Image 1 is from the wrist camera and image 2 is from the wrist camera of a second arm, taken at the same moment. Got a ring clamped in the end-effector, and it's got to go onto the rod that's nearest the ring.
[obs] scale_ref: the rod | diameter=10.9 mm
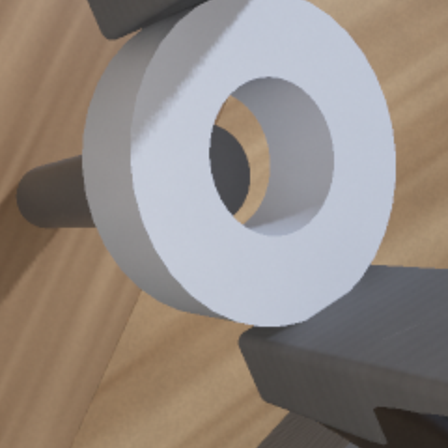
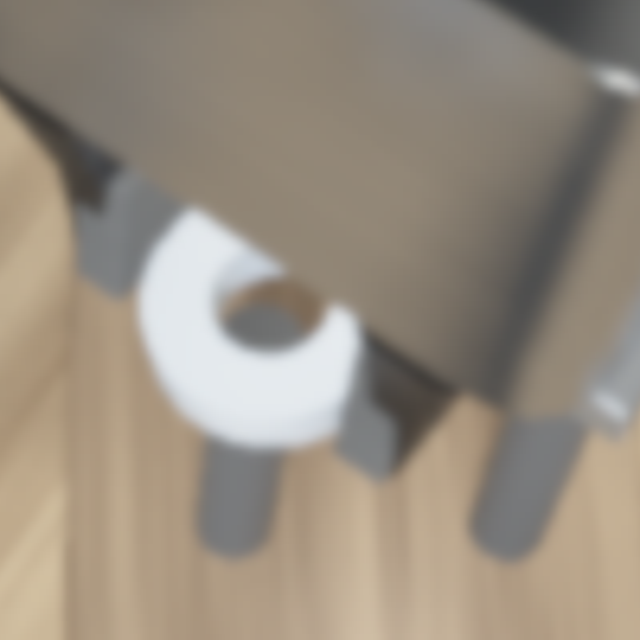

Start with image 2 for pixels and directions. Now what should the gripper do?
Tilt the ring's tail end 8° right and 4° farther from the camera, pivoting on its leading end. Shift the ring 1.6 mm left. Then push it straight on.
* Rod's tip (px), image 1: (204, 174)
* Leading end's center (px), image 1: (213, 162)
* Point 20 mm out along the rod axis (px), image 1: (331, 156)
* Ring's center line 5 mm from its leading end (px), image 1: (248, 158)
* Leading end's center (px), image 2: (276, 328)
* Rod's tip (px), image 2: (260, 343)
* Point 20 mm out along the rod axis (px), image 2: (273, 260)
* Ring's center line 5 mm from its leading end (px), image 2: (273, 310)
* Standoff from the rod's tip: 4.2 mm
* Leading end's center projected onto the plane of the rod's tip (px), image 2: (273, 345)
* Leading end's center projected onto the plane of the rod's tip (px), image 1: (193, 165)

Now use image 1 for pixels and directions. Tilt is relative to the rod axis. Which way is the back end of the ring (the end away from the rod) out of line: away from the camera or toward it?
Away from the camera

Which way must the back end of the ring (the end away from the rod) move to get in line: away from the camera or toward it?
Toward it

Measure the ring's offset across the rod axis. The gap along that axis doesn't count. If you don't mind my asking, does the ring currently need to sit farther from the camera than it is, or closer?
farther

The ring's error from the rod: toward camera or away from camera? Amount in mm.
Toward camera, 1.1 mm.

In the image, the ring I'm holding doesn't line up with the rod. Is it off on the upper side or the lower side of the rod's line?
upper

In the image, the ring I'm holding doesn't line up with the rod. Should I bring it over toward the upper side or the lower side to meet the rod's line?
lower
